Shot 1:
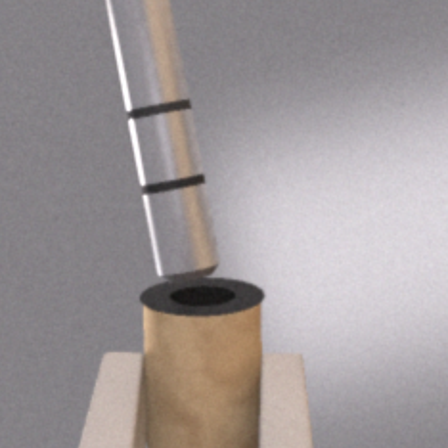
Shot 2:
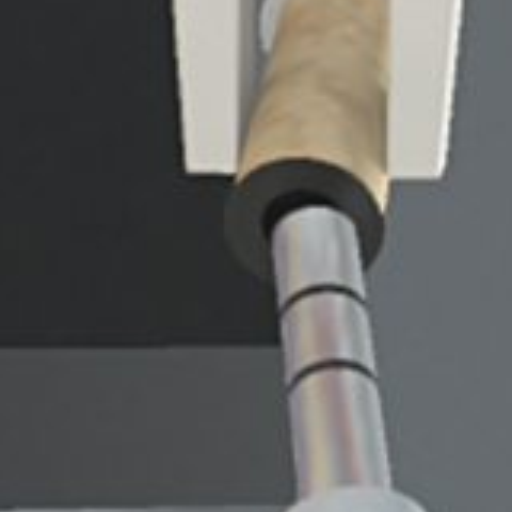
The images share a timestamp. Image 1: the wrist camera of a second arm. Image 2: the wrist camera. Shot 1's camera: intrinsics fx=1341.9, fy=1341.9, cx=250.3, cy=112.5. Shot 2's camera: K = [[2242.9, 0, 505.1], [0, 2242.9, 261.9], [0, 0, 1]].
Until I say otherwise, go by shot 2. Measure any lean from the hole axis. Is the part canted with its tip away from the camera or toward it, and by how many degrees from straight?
Tip toward the camera, 7.9°

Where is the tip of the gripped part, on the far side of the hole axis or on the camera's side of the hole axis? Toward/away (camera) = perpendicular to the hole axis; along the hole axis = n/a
camera's side

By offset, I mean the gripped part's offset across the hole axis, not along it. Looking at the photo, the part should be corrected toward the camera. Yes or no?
No

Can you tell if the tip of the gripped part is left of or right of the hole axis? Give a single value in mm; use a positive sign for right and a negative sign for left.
1

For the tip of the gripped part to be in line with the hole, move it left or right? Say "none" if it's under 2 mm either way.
none

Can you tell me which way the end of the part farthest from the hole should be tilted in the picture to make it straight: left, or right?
Left

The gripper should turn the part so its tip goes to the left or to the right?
So the tip goes to the right.
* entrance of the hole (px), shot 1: (202, 296)
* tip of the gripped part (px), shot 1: (191, 277)
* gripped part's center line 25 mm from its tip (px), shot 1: (144, 30)
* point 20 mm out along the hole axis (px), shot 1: (199, 100)
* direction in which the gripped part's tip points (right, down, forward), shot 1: [0.19, 0.98, -0.01]
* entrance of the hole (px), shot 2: (304, 225)
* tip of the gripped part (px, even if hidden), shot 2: (313, 229)
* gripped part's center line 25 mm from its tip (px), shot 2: (343, 480)
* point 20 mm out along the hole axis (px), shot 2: (272, 382)
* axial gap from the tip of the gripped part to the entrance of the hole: 2 mm
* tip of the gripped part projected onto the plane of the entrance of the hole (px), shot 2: (316, 213)
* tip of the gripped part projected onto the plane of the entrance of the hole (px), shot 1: (191, 299)

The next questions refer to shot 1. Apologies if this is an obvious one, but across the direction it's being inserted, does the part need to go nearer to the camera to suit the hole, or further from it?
further

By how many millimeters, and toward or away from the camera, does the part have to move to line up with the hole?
1 mm away from the camera.
